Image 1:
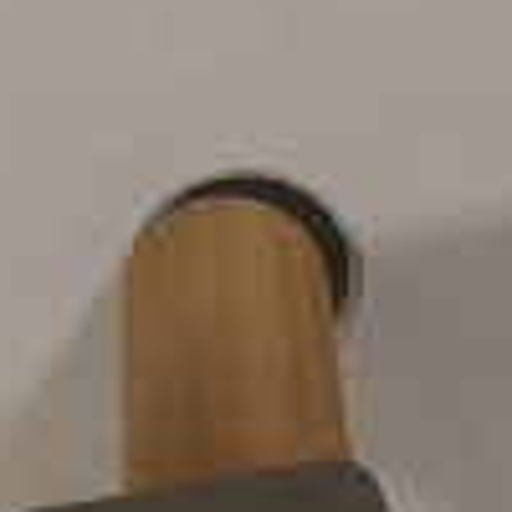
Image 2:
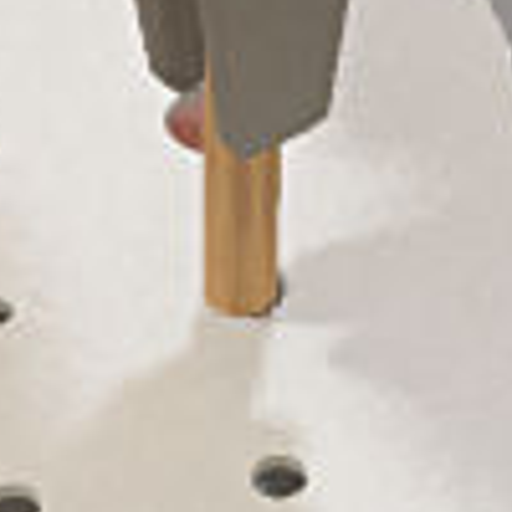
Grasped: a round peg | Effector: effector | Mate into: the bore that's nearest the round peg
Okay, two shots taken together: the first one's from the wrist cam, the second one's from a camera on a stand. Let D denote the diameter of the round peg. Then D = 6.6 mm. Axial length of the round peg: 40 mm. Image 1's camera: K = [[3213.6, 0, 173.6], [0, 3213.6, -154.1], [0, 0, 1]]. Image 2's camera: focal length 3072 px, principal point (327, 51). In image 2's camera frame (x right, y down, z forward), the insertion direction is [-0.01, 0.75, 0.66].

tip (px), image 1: (224, 291)
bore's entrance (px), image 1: (245, 280)
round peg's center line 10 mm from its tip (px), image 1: (235, 441)
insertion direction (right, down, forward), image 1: [0.00, -0.27, 0.96]
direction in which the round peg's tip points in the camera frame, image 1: [-0.02, -0.30, 0.95]
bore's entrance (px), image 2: (245, 287)
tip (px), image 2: (239, 289)
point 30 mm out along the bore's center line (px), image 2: (242, 26)
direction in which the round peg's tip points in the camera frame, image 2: [-0.03, 0.73, 0.68]
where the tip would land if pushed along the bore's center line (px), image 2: (239, 291)
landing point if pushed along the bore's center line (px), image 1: (224, 288)
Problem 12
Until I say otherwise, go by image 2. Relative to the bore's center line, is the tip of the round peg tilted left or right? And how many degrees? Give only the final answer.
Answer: left, 1 degree
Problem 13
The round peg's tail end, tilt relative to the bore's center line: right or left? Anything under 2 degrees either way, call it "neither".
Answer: neither
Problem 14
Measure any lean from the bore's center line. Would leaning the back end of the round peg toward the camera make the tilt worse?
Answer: Yes
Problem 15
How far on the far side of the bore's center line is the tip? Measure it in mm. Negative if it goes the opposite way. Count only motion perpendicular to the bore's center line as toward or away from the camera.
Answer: 0
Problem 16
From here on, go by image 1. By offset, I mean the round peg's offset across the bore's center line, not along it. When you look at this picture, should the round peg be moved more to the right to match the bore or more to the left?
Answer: right
